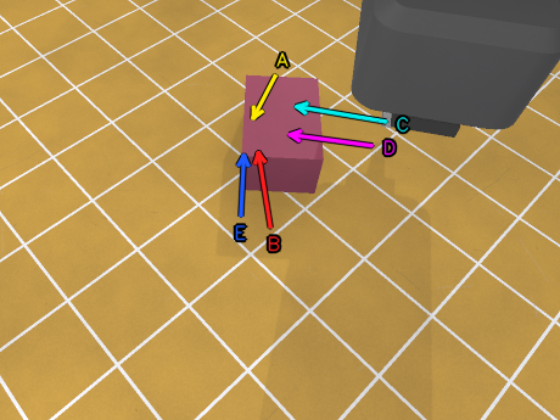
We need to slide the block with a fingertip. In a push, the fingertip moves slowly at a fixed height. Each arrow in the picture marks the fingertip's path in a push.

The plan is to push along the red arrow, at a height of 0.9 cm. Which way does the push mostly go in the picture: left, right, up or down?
up

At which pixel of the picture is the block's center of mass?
(279, 133)

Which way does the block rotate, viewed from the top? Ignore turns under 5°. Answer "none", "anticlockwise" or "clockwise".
clockwise
